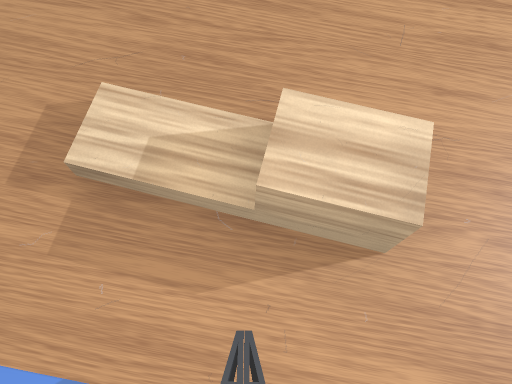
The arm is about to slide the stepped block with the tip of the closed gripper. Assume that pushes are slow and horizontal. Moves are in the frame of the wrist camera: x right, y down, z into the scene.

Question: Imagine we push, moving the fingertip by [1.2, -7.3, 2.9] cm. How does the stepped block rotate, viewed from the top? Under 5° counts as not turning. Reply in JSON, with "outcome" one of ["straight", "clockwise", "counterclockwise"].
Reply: {"outcome": "clockwise"}
